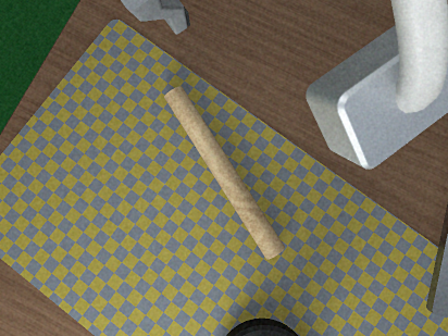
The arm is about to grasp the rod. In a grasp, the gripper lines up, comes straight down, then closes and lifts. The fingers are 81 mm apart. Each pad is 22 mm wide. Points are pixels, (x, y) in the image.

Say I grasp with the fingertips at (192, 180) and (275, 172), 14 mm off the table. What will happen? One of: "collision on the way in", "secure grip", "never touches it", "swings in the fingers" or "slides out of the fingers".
slides out of the fingers
